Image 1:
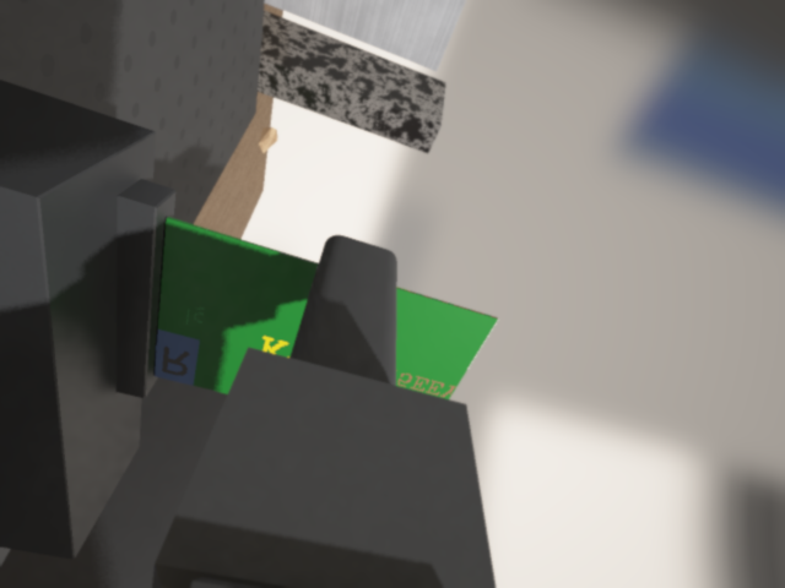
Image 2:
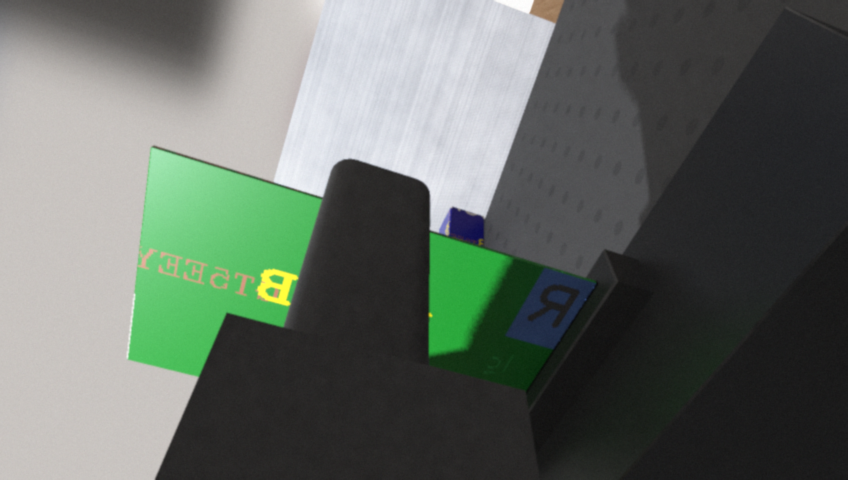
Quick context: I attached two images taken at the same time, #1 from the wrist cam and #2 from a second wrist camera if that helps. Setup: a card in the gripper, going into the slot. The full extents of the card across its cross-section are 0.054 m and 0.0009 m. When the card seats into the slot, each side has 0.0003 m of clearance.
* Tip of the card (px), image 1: (160, 305)
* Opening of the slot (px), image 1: (159, 305)
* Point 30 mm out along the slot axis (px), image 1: (271, 335)
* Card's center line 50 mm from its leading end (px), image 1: (341, 354)
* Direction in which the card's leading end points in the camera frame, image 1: [-0.94, -0.29, -0.18]
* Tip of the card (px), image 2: (537, 373)
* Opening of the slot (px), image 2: (538, 373)
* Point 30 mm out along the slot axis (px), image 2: (409, 338)
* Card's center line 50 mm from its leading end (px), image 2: (316, 313)
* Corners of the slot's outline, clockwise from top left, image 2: (594, 282), (596, 287), (491, 447), (491, 442)
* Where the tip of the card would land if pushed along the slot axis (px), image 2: (538, 373)
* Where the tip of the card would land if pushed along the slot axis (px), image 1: (159, 305)

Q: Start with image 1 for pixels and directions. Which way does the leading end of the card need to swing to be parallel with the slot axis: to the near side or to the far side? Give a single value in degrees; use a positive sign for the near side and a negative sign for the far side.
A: 0

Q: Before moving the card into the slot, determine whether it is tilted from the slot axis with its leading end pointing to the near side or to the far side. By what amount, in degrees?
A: 0 degrees

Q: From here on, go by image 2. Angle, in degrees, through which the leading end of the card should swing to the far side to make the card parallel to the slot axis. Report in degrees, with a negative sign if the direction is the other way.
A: 0
